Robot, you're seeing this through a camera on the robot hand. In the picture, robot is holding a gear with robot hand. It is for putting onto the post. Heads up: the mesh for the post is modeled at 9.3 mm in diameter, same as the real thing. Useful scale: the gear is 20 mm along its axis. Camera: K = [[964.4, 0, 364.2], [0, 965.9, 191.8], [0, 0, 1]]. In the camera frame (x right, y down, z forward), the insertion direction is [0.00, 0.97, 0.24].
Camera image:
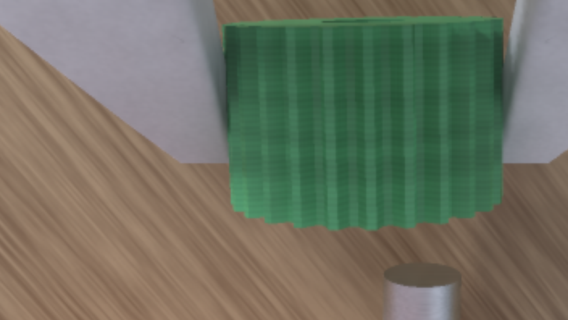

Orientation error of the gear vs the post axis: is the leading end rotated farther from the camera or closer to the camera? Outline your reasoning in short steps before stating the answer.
If it were straight, the gear would be seen about 76° from end-on
It's seen about 78° from end-on
Its back end leans 78 - 76 = 2° farther from the camera, so its leading end points closer to the camera
So: Closer
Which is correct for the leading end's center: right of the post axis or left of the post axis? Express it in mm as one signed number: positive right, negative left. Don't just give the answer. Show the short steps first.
Leading end at (366, 197), post at (422, 274)
Gap along the axis ≈ 9.9 mm
Pushed straight on, it lands at (366, 279)
Its miss has a component of 55.6 px left
Scale that way ≈ 8.44 px/mm
Offset = 55.6 / 8.44 = 6.6 mm
So: -6.6
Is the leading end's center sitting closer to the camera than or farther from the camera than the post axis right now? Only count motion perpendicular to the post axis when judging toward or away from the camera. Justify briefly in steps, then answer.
Leading end at (366, 197), post at (422, 274)
Gap along the axis ≈ 9.9 mm
Pushed straight on, it lands at (366, 279)
Its miss has a component of 5.1 px closer to the camera
Scale that way ≈ 2.74 px/mm
Offset = 5.1 / 2.74 = 1.9 mm
So: Closer
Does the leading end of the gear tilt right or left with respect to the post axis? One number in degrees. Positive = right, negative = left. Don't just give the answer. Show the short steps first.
Leading end at (366, 197)
20 mm back along its center line: (362, 21)
If it were straight, that would be at (366, 21)
The difference has a component of 4.2 px left
At about 9.03 px/mm, that's 4.2 / 9.03 = 0.5 mm
Its back end leans asin(0.5 / 20) = 1° that way, so its leading end points right
So: 1
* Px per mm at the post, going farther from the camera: 2.7
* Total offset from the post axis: 6.8 mm
